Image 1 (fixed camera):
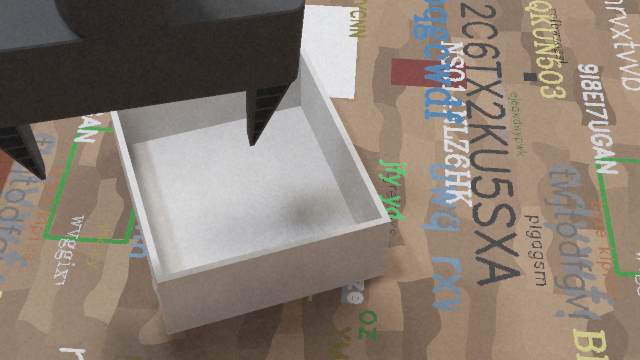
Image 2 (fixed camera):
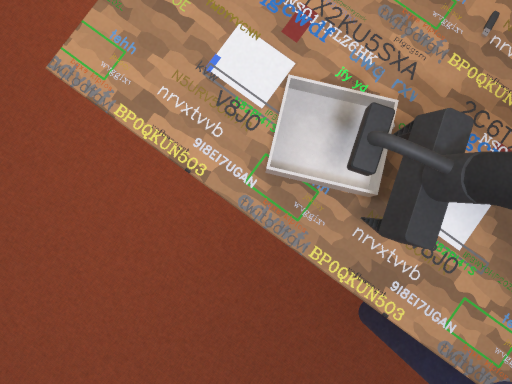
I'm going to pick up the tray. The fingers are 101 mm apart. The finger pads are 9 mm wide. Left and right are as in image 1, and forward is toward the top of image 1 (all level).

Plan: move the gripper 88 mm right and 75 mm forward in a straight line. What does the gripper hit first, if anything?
Nothing
